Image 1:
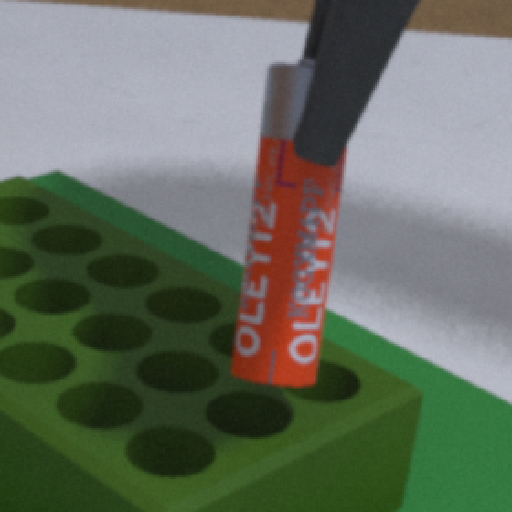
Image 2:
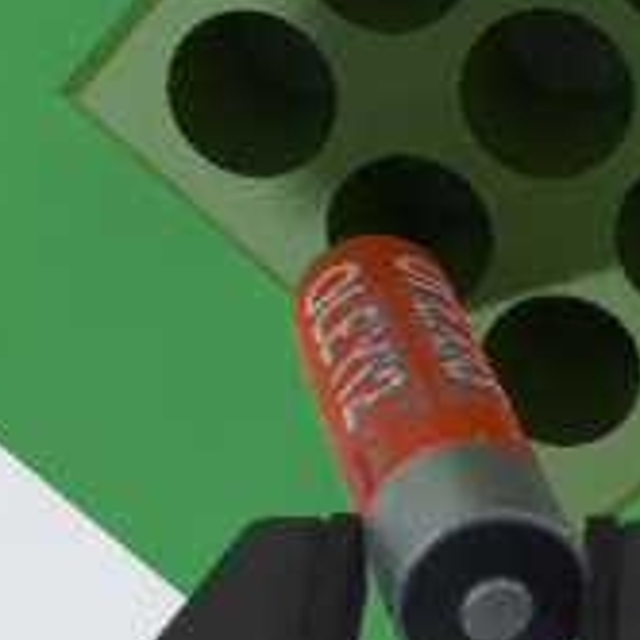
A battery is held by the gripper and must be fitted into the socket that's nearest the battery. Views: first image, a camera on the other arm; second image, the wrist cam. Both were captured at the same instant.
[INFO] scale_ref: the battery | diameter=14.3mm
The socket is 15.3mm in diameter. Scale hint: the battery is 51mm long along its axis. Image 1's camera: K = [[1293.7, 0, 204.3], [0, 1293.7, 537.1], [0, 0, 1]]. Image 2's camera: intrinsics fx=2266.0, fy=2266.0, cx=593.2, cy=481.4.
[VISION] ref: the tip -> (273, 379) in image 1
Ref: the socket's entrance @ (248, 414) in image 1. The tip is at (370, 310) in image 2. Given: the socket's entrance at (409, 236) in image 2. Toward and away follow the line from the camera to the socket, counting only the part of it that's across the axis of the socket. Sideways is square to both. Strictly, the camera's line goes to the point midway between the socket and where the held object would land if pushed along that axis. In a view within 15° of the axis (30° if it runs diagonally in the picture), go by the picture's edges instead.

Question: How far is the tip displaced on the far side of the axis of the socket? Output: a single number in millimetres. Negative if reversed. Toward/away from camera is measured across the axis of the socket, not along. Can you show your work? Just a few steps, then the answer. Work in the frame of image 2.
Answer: Image 2: tip at (370, 310), socket at (409, 236)
Image 1: tip at (273, 379), socket at (248, 414)
Let g be the gap along the axis, d the offset away from image 2's camera, and s the offset to the right in image 2
s ≈ 0.0 mm
In image 2 it looks 7.2 mm out along the axis: 0.4 g + 0.92 d = 7.2
In image 1 it looks 6.3 mm out along the axis: 0.85 g - 0.24 d + 0.47 s = 6.3
Solving: g = 8.6 mm, d = 4.1 mm
Final answer: 4.1
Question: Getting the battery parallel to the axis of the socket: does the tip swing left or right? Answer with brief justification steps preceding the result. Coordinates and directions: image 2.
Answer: Tip at (370, 310)
50 mm back along its center line: (494, 605)
If it were straight, that would be at (221, 594)
The difference has a component of 247.0 px right
At about 14.74 px/mm, that's 247.0 / 14.74 = 16.8 mm
Its rear end leans asin(16.8 / 50) = 20° that way, so its tip points left
Final answer: Right
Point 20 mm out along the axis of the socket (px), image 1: (258, 312)
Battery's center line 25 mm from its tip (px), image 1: (292, 229)
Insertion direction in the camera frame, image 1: [-0.06, 0.79, 0.61]
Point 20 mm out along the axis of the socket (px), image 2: (363, 323)
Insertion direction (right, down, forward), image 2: [0.11, -0.45, 0.89]
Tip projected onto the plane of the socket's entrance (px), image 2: (389, 273)
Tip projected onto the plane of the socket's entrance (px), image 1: (268, 422)
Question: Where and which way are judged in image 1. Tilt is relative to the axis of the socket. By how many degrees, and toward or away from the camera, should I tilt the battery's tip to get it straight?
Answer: 21 degrees, away from the camera.
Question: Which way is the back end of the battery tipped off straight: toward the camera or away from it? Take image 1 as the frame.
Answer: The back end is tipped away from the camera.
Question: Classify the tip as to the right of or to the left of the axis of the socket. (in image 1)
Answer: Right
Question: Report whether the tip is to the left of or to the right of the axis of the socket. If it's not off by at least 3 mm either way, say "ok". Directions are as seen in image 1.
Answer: Right
